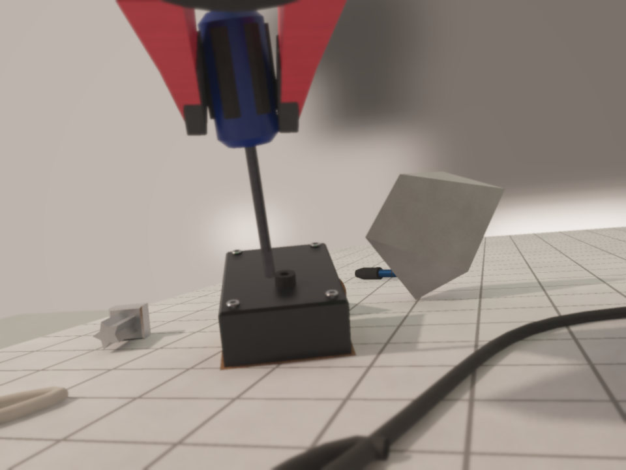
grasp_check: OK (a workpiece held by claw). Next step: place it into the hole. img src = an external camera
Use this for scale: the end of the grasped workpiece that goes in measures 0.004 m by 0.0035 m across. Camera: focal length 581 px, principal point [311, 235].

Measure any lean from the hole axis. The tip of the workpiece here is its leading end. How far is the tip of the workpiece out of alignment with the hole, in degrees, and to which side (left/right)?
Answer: 3 degrees, right
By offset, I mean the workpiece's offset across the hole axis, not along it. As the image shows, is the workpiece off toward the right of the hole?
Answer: No
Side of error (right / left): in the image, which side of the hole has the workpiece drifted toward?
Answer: Left
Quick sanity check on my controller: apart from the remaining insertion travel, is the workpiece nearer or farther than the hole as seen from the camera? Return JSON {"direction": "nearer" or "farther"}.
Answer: {"direction": "nearer"}
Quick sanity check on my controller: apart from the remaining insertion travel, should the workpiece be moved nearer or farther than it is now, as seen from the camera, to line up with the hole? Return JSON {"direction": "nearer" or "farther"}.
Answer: {"direction": "farther"}
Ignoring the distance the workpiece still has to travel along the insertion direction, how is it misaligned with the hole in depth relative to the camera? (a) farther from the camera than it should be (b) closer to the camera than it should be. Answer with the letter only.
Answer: b
